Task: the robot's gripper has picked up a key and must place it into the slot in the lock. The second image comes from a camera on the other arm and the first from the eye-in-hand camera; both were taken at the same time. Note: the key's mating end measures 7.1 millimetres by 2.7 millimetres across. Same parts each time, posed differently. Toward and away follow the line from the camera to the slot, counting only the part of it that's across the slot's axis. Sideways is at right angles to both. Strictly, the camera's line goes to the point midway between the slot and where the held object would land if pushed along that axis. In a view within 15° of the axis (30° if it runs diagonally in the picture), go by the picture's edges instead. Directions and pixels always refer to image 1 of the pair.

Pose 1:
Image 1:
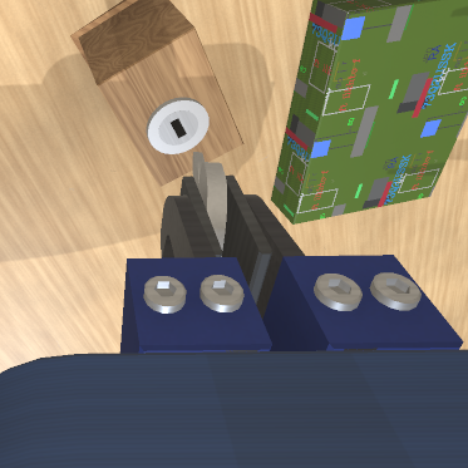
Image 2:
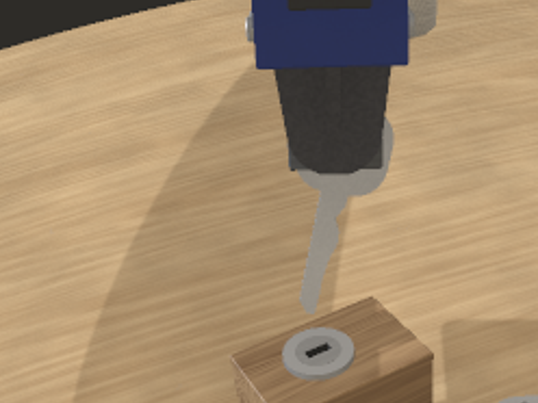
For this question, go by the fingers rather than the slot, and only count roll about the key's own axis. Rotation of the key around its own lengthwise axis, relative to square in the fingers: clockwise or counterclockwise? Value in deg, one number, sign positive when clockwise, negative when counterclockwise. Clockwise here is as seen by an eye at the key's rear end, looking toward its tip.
1
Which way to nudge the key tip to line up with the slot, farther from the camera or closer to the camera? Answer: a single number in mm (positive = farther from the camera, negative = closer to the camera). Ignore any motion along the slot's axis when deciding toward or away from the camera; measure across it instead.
-1.3
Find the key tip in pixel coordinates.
[197, 155]
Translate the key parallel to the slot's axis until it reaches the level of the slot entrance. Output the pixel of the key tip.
[182, 129]

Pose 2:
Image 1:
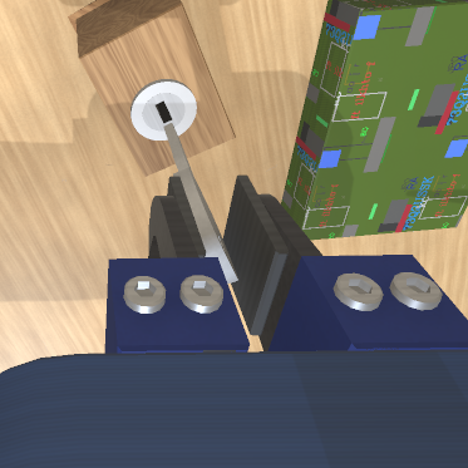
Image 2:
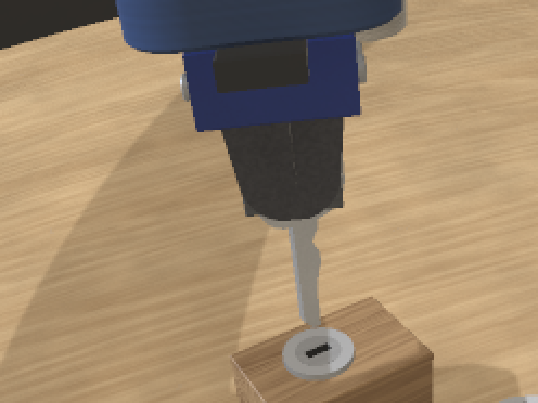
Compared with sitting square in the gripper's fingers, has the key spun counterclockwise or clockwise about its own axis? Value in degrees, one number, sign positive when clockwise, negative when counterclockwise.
-28
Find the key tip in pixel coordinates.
[168, 127]
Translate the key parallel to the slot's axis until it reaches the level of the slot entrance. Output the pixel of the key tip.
[163, 112]

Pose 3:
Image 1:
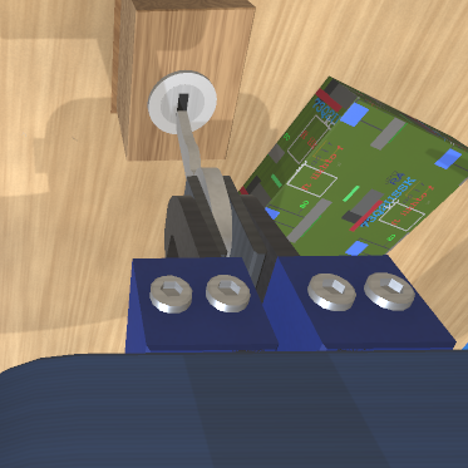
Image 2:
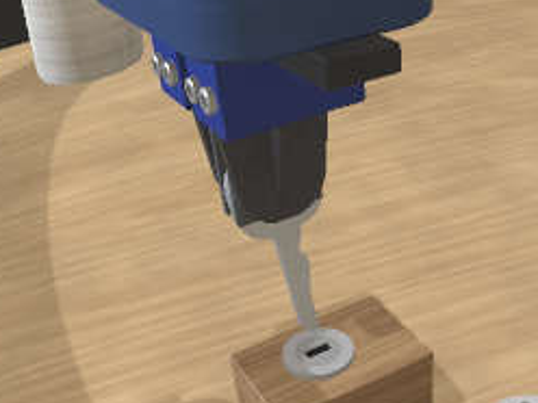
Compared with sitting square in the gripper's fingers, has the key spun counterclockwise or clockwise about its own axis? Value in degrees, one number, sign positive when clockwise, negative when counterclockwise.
0
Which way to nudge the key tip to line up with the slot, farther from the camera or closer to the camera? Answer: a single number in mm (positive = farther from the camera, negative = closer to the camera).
1.1
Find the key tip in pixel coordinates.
[181, 114]
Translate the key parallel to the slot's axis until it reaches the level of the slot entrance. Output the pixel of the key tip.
[177, 103]

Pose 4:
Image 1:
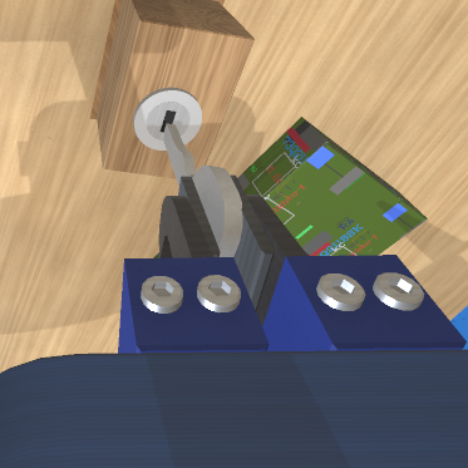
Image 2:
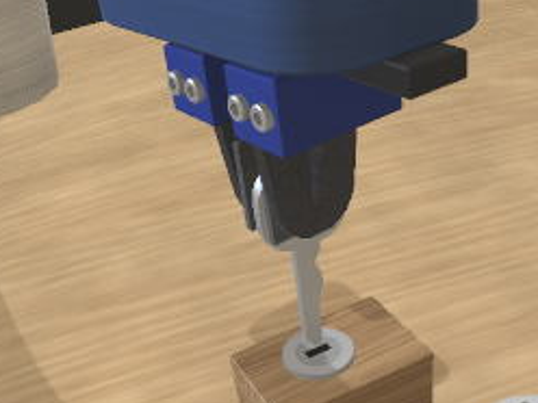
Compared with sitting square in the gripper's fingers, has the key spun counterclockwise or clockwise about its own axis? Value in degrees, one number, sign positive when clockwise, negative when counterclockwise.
10
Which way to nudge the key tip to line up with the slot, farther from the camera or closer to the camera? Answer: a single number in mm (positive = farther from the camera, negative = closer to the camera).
-0.1
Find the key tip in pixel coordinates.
[169, 127]
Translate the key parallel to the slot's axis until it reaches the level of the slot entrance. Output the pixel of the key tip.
[167, 121]

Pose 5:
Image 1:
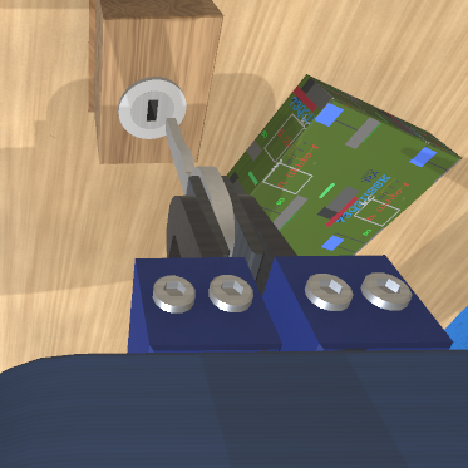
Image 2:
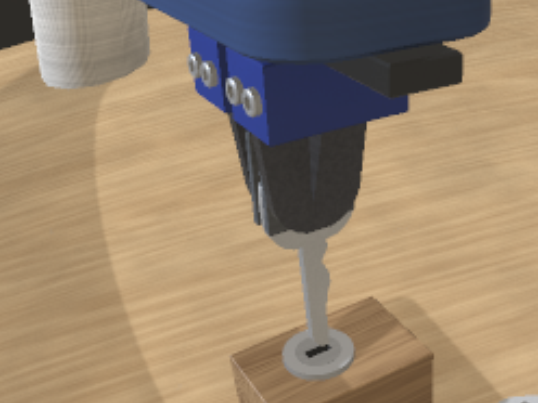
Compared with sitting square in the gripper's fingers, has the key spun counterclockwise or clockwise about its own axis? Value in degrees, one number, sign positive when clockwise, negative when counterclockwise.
0
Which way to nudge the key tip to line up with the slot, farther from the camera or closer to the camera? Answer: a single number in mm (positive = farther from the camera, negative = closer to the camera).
-1.7
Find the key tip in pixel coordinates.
[170, 121]
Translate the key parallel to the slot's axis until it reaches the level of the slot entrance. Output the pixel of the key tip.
[166, 110]
